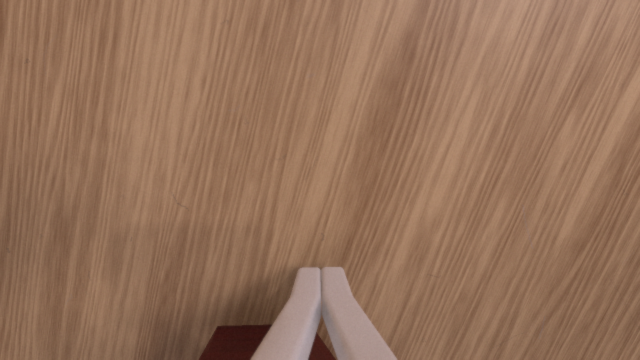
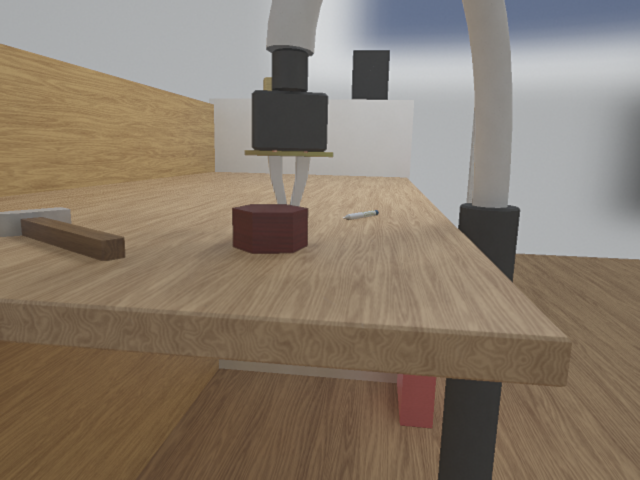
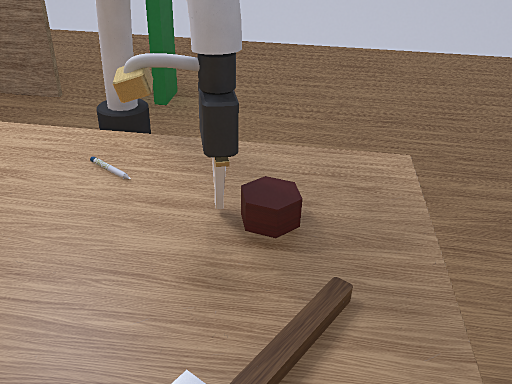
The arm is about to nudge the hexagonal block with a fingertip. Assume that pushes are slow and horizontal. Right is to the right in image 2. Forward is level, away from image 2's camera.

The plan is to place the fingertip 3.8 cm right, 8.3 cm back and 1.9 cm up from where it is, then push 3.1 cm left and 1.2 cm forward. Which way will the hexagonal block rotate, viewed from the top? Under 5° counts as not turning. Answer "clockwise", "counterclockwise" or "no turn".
no turn
